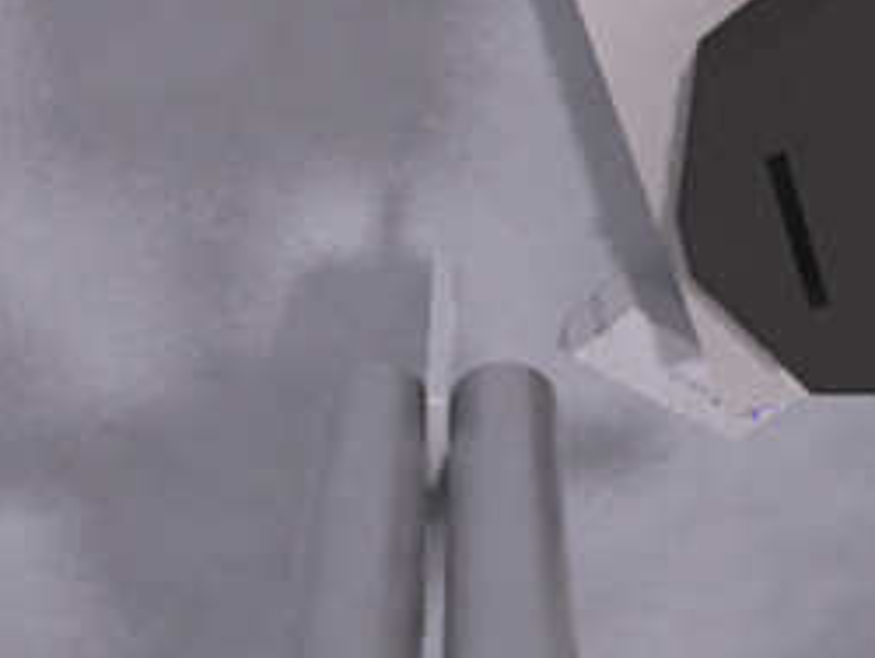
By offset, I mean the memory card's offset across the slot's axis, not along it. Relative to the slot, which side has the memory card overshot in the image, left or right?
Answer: Left
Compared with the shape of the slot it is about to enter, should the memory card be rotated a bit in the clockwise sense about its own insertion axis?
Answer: No
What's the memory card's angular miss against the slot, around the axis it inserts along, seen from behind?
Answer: 21 degrees clockwise
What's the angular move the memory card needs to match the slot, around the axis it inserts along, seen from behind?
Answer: 21 degrees counterclockwise
